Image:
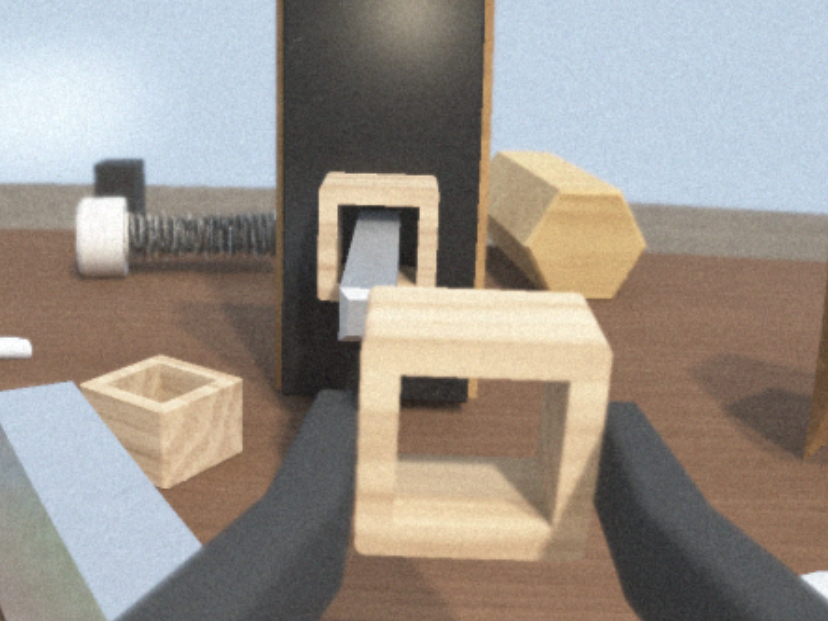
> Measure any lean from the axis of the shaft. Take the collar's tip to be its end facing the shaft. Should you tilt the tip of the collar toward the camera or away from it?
away
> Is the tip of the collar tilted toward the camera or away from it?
toward
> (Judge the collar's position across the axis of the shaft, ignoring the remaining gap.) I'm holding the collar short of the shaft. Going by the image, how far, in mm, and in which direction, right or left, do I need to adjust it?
12.9 mm, left
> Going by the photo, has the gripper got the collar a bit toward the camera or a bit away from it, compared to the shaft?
A bit toward the camera, 5.0 mm.
